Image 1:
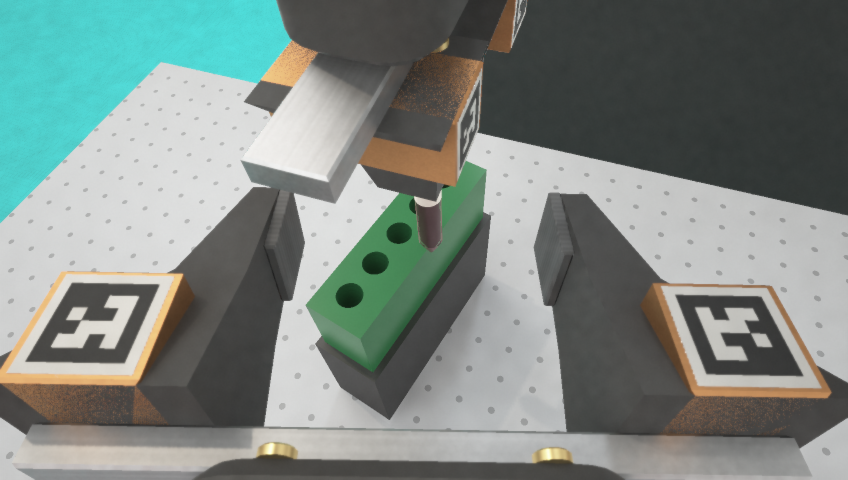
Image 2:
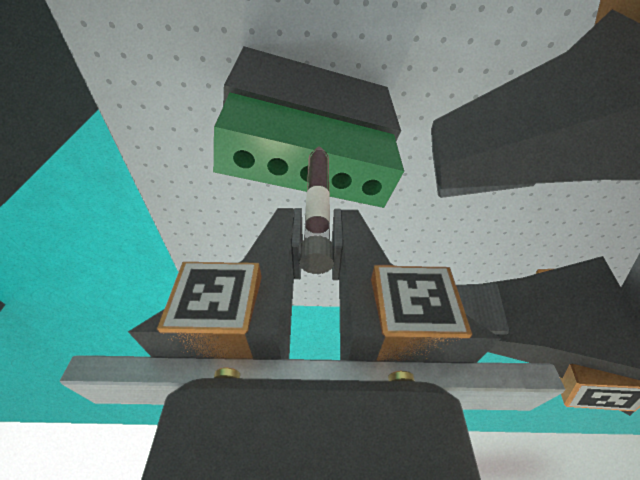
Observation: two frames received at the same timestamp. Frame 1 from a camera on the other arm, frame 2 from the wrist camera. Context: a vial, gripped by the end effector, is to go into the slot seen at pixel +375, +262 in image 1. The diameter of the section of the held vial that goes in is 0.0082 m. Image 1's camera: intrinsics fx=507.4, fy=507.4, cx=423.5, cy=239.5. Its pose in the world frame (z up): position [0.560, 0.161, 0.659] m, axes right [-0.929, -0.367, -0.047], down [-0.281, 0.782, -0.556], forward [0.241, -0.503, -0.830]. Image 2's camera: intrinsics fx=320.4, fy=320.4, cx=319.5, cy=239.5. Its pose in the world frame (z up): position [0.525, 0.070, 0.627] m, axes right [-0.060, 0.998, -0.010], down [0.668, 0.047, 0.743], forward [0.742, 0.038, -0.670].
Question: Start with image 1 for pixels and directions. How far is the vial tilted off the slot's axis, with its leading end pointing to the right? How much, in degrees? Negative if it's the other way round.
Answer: 0
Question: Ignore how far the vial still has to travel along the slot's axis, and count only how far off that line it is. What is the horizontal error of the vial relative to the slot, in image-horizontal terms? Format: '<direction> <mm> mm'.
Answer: right 20 mm
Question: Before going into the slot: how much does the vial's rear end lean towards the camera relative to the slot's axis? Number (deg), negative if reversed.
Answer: 0
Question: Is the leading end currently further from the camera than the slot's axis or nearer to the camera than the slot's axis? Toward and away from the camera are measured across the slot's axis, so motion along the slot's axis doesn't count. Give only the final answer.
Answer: Further
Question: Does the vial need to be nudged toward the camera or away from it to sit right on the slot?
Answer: Toward it
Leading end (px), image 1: (431, 249)
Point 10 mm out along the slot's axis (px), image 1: (371, 247)
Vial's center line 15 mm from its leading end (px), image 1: (429, 225)
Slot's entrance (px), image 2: (341, 181)
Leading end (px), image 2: (319, 148)
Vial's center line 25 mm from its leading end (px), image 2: (318, 185)
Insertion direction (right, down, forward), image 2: [0.01, -0.74, 0.67]
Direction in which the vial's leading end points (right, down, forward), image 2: [0.01, -0.74, 0.67]
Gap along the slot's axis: 1 mm
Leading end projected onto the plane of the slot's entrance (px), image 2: (319, 147)
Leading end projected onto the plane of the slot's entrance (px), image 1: (431, 250)
